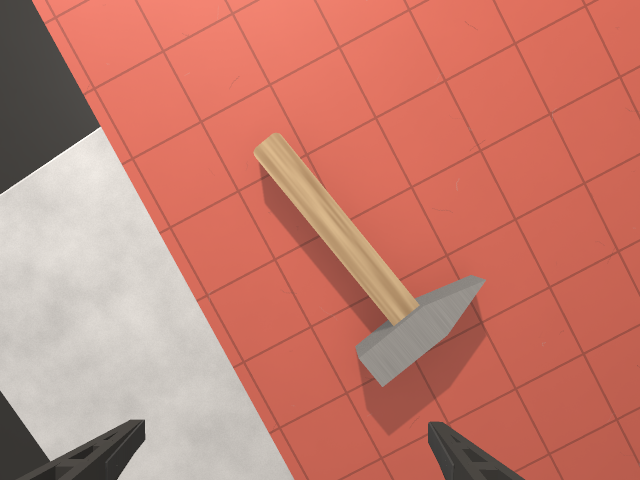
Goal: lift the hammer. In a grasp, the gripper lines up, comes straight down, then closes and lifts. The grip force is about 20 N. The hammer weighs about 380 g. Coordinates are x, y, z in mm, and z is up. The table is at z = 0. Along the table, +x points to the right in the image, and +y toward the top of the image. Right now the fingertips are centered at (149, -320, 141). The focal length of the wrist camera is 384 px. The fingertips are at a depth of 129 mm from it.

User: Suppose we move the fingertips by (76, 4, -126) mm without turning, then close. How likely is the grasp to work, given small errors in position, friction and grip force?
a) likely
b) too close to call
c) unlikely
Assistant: b
